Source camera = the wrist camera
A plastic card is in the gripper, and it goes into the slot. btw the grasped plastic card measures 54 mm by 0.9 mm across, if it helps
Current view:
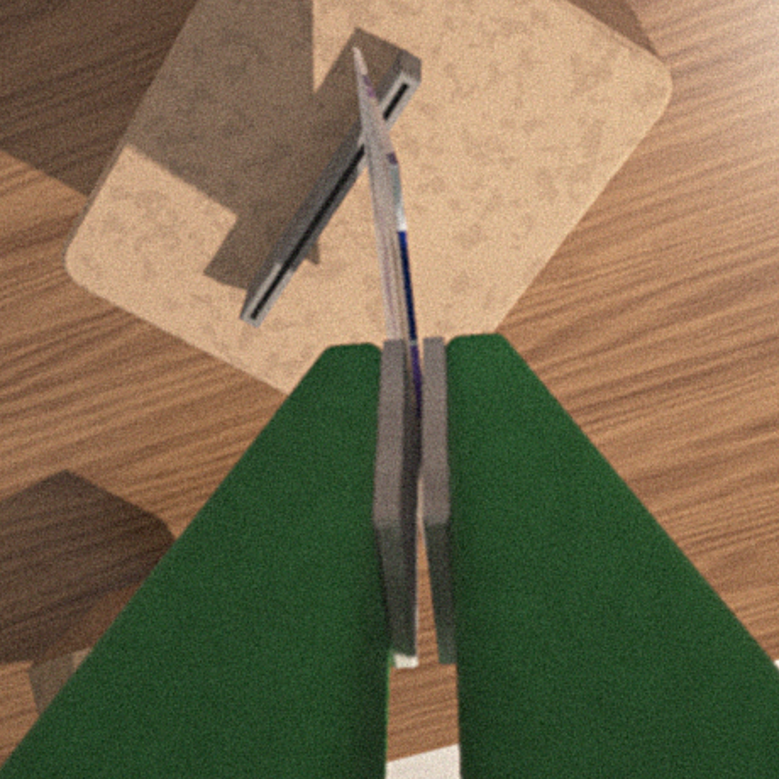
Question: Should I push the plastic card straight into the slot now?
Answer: Not yet. Tilt the plastic card's rear end 4 degrees left and 11 degrees farther from the camera, pivoting on its tip. Roll it 37 degrees clockwise, as seen from its rear end. Shift the plastic card 8 mm left and 4 mm farther from the camera. Then push it straight in.
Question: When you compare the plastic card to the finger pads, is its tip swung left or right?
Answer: left
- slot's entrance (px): x=325, y=207
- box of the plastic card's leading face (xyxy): [354, 54, 392, 342]
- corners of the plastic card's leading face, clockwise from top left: x=354, y=55, x=359, y=54, x=392, y=341, x=387, y=342
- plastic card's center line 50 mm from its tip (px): x=396, y=304
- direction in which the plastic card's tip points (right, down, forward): [-0.09, -0.26, 0.96]
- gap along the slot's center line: 5 mm
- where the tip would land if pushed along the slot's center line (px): x=375, y=192
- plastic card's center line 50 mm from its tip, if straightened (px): x=354, y=366
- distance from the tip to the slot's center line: 9 mm
